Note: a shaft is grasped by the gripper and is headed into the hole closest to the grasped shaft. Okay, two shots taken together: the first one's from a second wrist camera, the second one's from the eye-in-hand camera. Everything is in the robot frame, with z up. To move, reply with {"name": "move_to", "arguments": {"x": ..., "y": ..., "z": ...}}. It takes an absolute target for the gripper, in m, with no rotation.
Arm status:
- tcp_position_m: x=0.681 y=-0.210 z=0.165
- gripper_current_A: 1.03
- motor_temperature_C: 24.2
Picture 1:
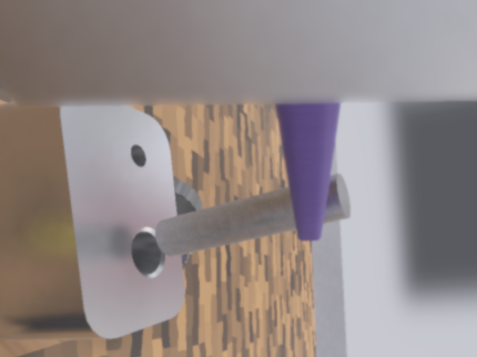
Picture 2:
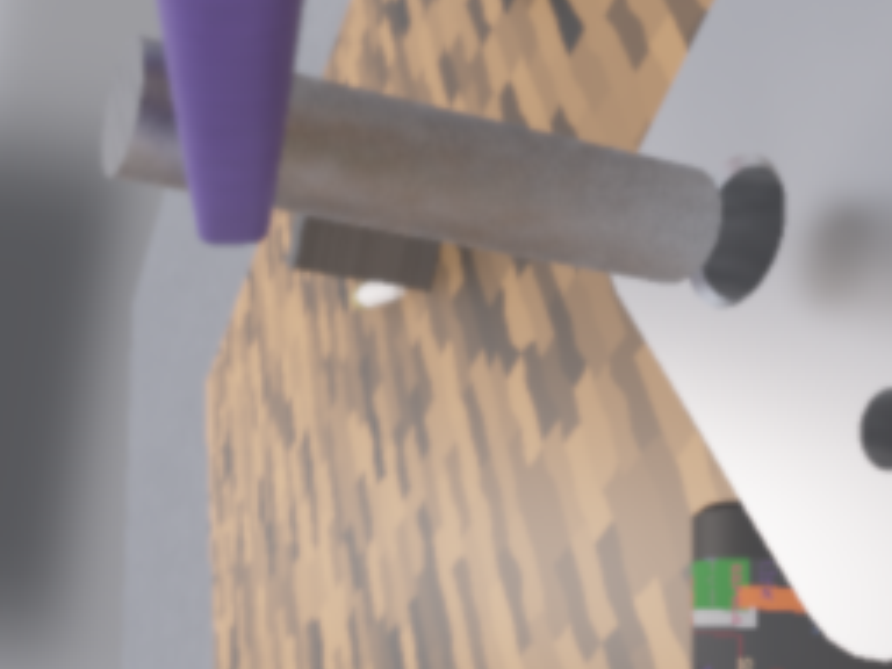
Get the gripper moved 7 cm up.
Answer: {"name": "move_to", "arguments": {"x": 0.681, "y": -0.210, "z": 0.235}}
